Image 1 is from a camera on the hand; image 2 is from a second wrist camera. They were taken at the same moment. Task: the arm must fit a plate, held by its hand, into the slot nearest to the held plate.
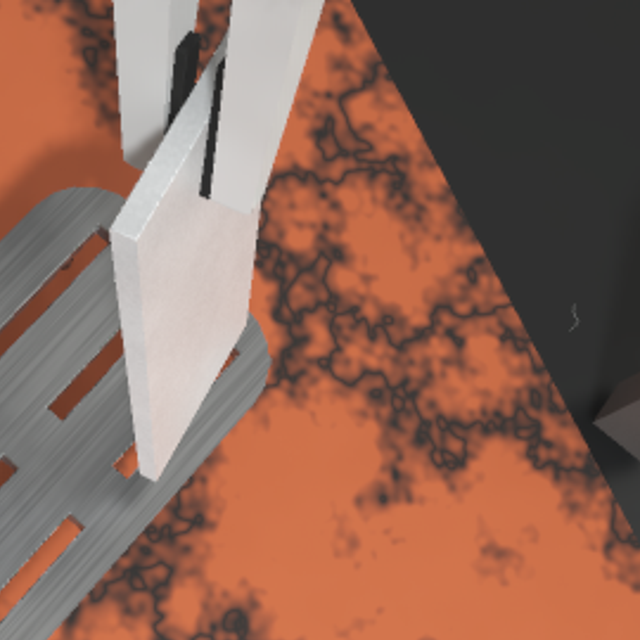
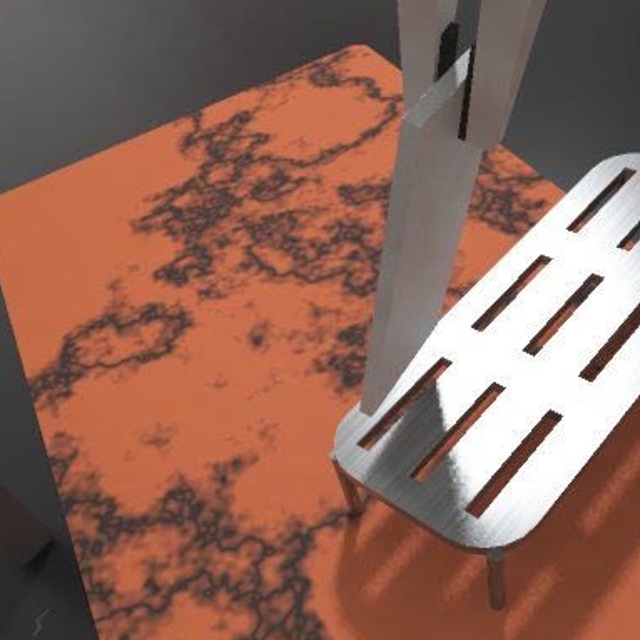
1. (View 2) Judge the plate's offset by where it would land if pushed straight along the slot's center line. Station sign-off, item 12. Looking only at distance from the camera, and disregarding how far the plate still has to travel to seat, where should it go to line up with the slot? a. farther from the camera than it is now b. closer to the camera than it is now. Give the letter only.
b
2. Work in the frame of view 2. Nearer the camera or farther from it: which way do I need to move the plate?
Nearer the camera.
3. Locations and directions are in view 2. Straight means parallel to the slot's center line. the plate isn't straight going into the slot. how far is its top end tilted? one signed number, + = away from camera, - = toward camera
-7°
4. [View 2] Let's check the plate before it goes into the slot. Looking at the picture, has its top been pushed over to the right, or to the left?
Right
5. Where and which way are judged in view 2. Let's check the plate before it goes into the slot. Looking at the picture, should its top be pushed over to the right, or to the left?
Left
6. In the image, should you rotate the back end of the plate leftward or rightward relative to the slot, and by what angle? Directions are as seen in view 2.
Leftward, 14°
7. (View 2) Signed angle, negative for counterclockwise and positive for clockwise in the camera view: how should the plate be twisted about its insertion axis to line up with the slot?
11°
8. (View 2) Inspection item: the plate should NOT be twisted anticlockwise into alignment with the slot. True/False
True
